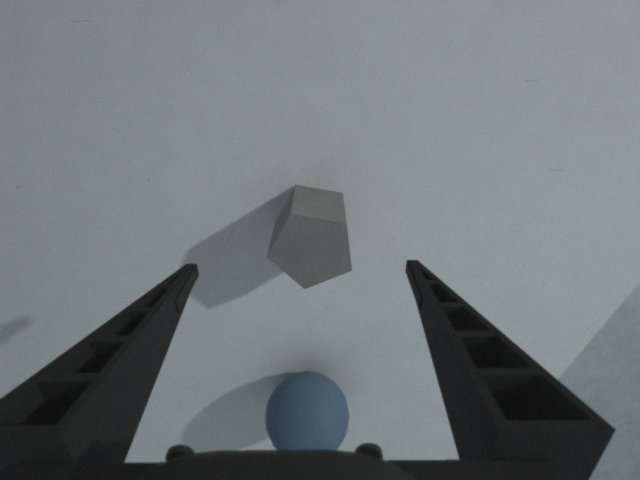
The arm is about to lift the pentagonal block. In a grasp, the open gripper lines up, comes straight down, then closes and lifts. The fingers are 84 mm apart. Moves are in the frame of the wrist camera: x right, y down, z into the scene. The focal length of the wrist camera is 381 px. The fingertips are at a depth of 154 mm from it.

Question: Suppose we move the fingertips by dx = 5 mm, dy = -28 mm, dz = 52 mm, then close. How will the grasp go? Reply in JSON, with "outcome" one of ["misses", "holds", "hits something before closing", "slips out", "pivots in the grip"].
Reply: {"outcome": "holds"}

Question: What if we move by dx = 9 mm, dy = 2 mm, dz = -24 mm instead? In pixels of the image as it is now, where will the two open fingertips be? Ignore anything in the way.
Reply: (202, 279) and (447, 275)

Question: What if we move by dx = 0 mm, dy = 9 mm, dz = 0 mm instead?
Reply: (198, 291) and (405, 287)
